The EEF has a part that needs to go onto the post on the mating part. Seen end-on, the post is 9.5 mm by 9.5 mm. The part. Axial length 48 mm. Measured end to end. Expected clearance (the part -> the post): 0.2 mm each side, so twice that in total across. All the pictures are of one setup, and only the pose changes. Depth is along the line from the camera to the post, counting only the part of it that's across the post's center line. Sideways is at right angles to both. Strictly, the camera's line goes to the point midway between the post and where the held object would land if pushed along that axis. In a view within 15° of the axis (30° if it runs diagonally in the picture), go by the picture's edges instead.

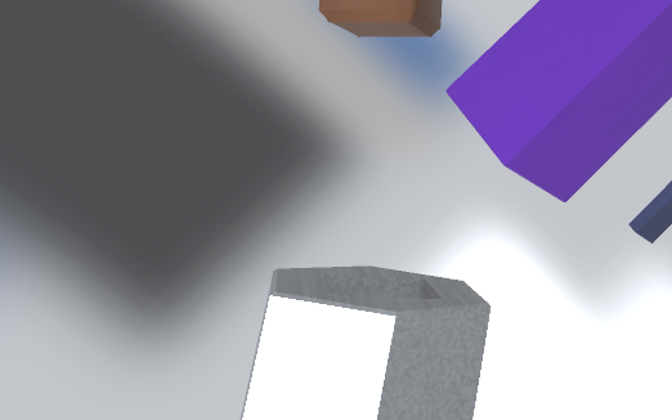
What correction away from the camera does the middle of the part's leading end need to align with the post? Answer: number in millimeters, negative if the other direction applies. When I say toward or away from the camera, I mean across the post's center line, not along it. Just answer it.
-1
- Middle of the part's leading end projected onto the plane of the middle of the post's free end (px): (396, 32)

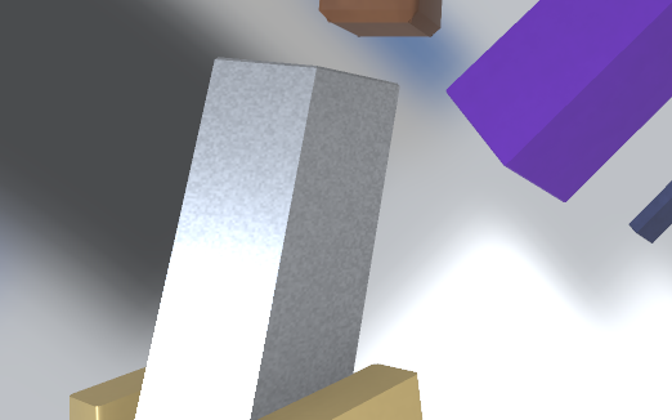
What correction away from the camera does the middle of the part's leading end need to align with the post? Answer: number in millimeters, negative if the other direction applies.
-16
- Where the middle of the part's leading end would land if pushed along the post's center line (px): (311, 50)

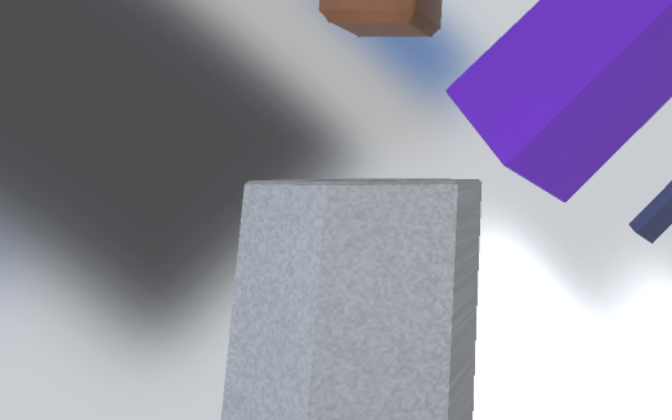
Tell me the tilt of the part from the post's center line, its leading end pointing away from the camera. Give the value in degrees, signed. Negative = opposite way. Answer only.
0.0
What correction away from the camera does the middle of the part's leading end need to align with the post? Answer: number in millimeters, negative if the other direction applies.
0
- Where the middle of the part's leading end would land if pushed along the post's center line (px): (382, 30)

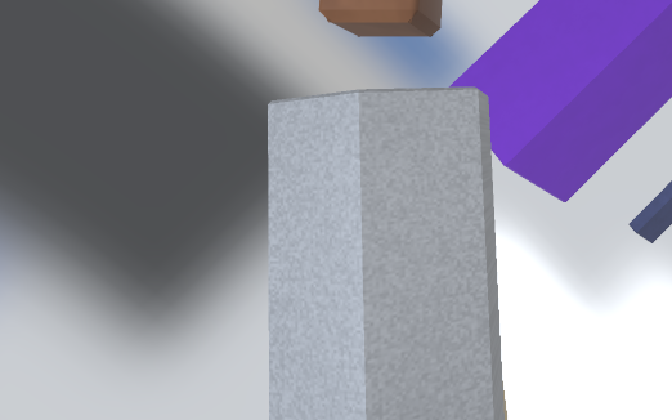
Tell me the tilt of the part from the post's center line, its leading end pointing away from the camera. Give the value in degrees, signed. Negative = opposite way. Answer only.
-0.9
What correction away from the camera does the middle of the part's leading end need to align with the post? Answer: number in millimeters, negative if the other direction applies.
-1
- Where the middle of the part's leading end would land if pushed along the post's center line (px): (392, 32)

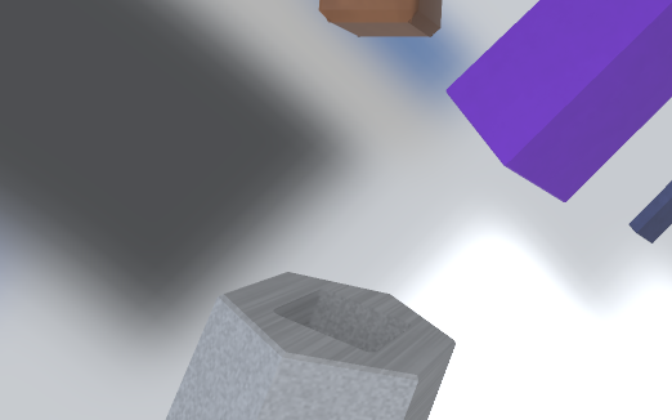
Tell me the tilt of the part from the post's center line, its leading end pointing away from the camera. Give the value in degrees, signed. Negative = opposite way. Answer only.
-9.8
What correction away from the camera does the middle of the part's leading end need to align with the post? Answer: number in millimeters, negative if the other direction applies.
0
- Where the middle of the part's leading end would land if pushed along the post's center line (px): (366, 28)
